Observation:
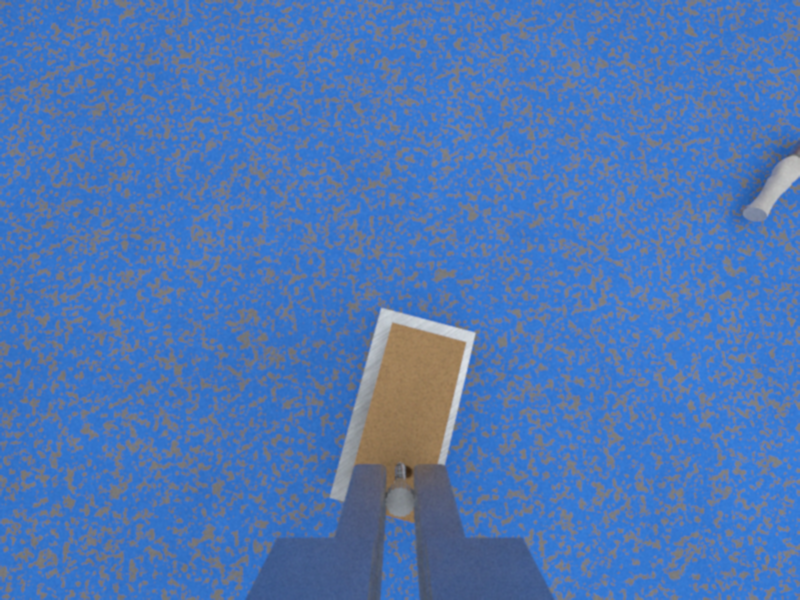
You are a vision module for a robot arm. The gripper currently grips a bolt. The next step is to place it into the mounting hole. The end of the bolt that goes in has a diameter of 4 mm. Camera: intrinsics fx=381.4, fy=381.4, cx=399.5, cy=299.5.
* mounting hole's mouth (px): [406, 472]
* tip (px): [400, 467]
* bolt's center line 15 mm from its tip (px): [400, 486]
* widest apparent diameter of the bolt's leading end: 10 px
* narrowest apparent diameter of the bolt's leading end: 10 px
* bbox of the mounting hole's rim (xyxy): [401, 466, 412, 478]
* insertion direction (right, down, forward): [-0.03, 0.14, 0.99]
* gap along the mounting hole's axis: 0.4 mm
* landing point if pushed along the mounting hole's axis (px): [400, 467]
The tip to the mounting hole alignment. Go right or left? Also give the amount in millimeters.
2.3 mm right
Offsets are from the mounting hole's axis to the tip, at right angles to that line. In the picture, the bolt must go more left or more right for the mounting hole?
More right
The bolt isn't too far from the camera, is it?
No, it isn't.
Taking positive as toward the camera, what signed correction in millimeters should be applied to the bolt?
-2.3 mm
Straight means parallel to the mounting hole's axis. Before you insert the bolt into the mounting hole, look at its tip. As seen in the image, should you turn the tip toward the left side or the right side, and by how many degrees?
The left side, 2.4 degrees
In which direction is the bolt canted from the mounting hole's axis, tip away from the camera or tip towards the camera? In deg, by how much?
8.0° towards
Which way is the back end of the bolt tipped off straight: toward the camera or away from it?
The back end is tipped away from the camera.
